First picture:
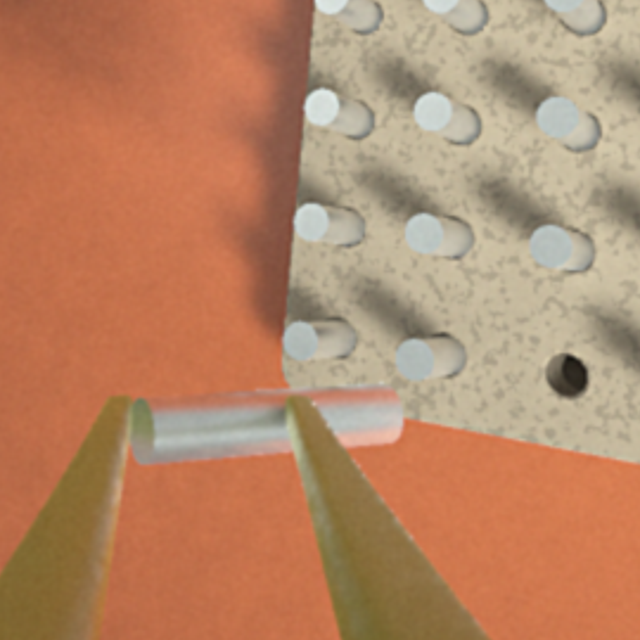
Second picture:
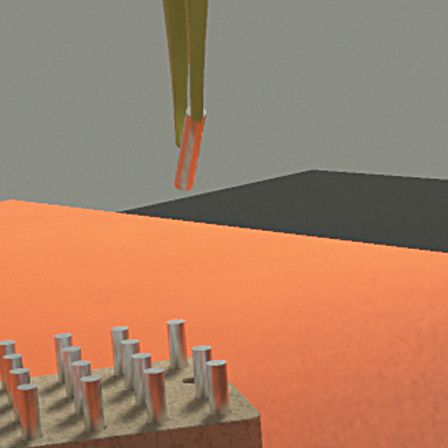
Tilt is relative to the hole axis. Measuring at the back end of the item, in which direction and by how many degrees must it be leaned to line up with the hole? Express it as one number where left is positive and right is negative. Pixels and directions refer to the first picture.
-33°
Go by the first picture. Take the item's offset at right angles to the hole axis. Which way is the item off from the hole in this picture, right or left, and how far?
Left, 6.6 mm
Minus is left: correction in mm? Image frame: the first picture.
6.6 mm
